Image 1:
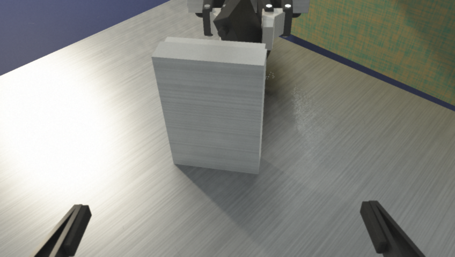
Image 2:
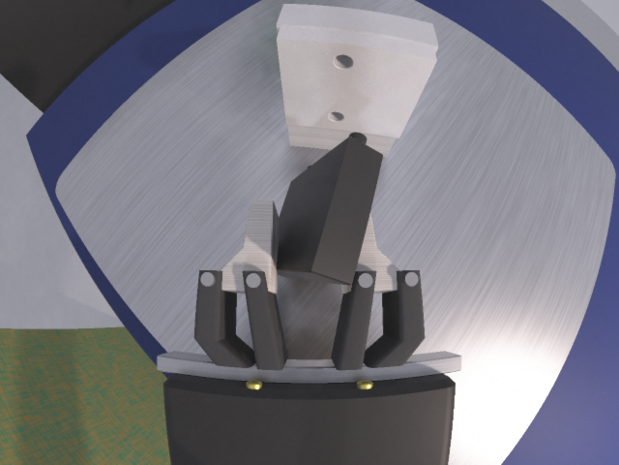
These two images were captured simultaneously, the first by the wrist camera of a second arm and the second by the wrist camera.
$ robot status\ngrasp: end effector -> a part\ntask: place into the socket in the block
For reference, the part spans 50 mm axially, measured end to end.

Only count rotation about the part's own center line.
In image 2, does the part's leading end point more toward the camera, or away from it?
Away

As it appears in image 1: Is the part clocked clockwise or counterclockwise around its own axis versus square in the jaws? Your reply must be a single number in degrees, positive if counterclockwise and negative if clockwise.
24

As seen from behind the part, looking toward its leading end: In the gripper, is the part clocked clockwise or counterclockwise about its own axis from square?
Clockwise

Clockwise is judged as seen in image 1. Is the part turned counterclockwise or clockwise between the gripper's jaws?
Counterclockwise
